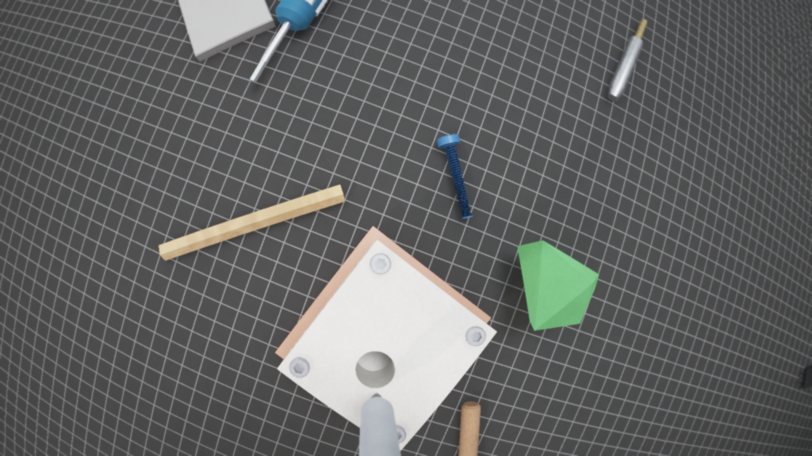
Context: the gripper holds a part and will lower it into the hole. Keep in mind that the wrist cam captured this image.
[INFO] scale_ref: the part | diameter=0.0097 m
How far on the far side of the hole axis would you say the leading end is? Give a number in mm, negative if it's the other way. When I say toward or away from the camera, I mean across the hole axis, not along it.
+7.5
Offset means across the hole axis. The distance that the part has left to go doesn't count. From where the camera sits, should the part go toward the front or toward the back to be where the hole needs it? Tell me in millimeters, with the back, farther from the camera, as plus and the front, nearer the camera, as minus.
-7.5 mm
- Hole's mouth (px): x=375, y=369
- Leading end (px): x=376, y=393
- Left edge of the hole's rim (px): x=355, y=371
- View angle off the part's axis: 20°
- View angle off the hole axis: 16°
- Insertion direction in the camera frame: [-0.10, 0.05, 0.99]
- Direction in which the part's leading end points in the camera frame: [-0.08, 0.03, 1.00]
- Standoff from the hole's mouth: 2.2 mm
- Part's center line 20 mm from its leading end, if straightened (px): x=379, y=415
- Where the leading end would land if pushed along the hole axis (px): x=376, y=390
